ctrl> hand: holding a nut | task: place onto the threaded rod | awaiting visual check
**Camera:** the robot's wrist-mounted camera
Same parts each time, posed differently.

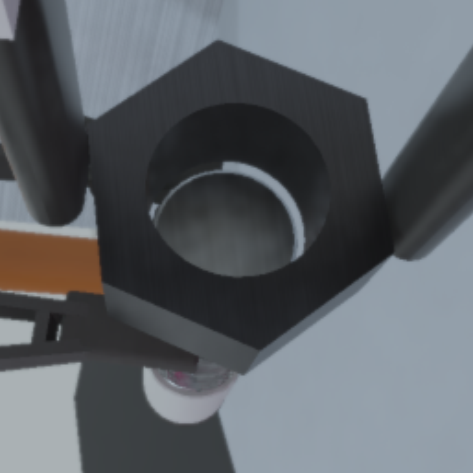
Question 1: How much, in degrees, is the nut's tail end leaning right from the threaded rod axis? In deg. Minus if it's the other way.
0

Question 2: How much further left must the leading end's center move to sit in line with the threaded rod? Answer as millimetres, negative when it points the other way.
-0.1

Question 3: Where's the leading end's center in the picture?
[225, 235]

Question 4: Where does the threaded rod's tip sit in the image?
[225, 237]

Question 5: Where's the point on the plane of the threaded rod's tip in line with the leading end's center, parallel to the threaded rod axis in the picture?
[224, 237]

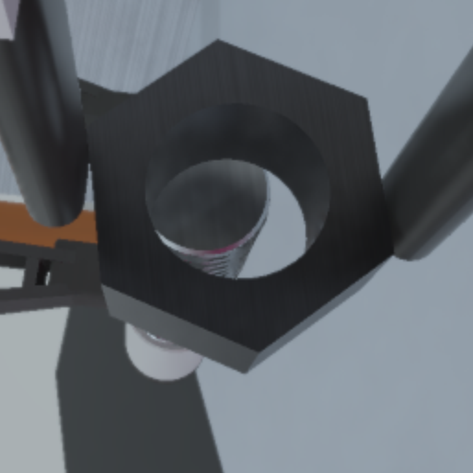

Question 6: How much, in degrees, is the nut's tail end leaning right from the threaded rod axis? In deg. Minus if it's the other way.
-2

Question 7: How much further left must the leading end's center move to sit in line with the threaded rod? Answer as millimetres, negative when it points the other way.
5.7

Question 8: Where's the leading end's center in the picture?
[226, 233]

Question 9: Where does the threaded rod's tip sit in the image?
[203, 188]

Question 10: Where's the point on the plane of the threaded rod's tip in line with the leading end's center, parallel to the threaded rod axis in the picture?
[220, 249]
